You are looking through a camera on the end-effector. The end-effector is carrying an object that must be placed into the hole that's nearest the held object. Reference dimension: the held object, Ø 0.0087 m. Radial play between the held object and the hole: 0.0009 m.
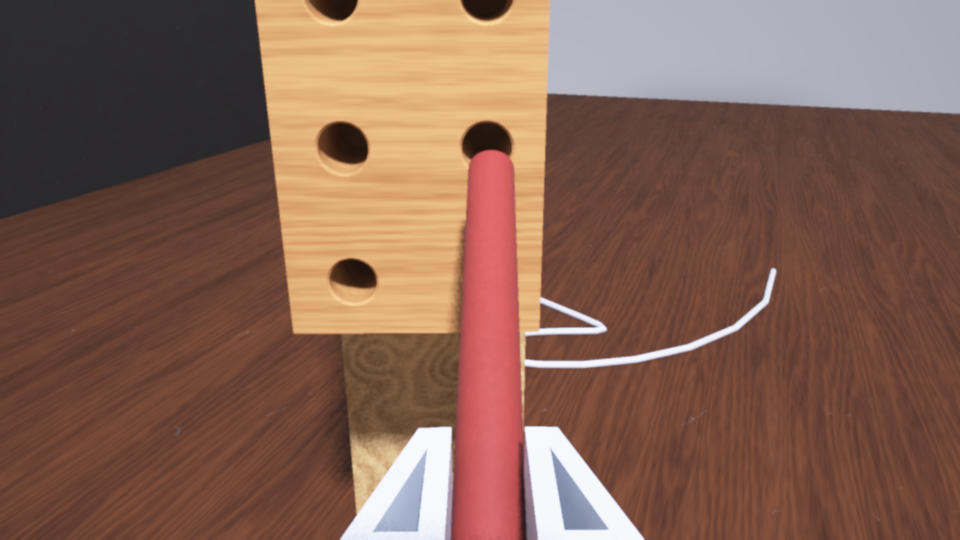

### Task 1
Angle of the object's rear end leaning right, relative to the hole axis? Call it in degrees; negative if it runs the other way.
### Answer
-1

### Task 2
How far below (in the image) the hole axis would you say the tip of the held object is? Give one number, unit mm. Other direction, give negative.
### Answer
1.4

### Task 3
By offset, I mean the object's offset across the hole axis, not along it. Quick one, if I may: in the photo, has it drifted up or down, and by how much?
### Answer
Down, 1.4 mm
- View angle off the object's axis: 35°

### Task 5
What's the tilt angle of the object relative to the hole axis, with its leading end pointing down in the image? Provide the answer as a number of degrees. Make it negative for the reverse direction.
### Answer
-21

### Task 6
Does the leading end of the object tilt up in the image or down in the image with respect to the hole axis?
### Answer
Up
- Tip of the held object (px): (491, 169)
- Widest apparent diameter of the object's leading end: 46 px
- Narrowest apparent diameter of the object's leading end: 38 px
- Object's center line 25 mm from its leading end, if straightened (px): (494, 207)

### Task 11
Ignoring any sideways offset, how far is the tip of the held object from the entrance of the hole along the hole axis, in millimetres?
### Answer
Hard to tell from nearly end-on: about 1 to 17 mm. A side view would help.
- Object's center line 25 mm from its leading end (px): (490, 258)
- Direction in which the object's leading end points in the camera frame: [0.01, -0.69, 0.73]
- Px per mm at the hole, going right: 4.9
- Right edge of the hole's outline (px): (512, 148)
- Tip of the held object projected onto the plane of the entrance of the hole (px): (490, 155)
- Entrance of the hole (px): (486, 148)
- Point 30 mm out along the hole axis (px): (489, 186)
